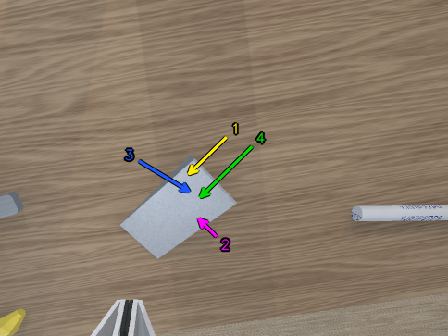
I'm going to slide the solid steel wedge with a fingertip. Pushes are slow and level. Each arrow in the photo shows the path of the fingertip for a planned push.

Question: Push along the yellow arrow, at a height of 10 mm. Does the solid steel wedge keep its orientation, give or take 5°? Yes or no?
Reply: No
